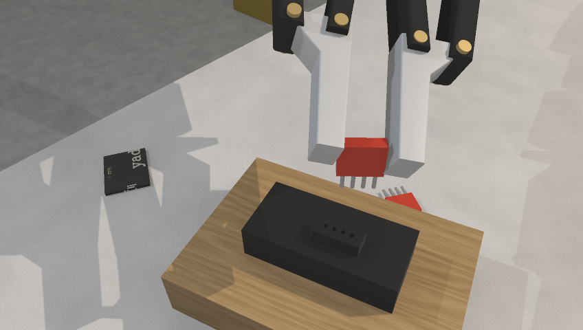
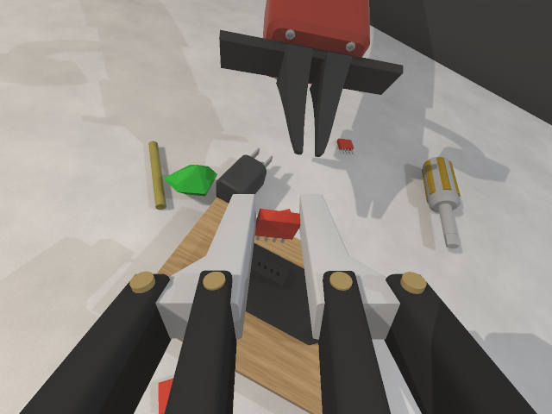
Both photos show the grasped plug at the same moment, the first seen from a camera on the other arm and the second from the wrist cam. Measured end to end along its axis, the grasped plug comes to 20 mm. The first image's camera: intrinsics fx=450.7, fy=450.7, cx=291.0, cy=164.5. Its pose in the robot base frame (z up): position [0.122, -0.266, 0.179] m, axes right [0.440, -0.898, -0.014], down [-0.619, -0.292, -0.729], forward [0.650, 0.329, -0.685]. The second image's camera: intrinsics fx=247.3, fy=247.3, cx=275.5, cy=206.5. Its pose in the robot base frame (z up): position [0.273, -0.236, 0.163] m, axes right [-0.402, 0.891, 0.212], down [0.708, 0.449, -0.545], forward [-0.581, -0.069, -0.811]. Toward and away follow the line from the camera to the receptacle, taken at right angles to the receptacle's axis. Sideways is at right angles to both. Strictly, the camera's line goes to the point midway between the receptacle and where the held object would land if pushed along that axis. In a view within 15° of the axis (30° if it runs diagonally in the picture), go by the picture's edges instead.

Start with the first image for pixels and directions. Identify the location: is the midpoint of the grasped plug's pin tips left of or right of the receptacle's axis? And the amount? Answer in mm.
right, 4.9 mm
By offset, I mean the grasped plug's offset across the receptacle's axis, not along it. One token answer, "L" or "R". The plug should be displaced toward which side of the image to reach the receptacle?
L
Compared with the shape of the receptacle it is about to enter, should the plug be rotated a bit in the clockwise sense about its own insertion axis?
Yes
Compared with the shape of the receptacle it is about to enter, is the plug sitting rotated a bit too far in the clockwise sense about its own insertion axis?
No
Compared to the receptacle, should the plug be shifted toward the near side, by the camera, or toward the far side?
Toward the far side, 1.9 mm.
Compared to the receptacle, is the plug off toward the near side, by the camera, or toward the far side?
Toward the near side, 1.9 mm.
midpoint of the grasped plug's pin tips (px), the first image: (357, 187)
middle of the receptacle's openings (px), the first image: (338, 230)
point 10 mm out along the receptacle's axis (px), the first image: (340, 212)
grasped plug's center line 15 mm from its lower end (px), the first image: (361, 153)
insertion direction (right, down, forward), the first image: [0.01, 0.73, 0.68]
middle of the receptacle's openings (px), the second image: (268, 268)
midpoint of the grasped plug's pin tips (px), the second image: (269, 240)
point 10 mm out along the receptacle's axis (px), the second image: (272, 261)
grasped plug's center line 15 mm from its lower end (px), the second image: (277, 222)
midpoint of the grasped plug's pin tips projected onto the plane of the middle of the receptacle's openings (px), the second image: (259, 263)
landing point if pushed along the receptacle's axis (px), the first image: (351, 236)
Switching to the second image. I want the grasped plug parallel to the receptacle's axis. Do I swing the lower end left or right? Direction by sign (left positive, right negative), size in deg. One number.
0
